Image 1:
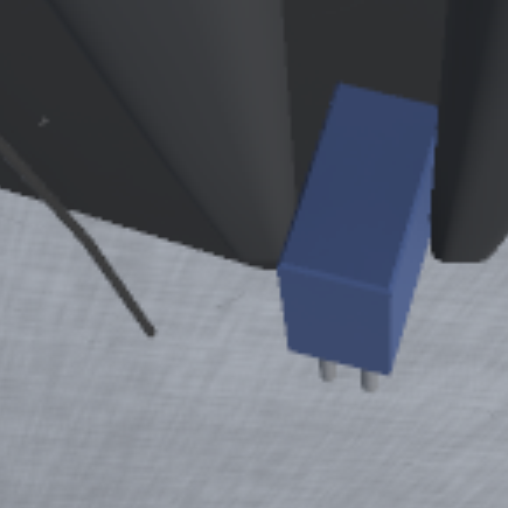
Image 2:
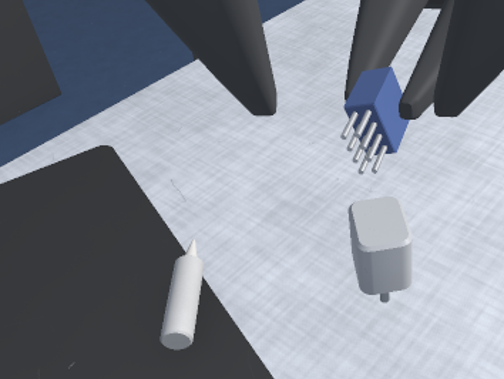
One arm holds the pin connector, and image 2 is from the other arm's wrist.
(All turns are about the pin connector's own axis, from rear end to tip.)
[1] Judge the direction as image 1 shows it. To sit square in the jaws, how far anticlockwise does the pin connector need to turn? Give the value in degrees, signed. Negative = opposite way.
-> +15
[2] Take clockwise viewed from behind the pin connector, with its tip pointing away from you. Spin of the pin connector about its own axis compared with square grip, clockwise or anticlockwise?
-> Clockwise
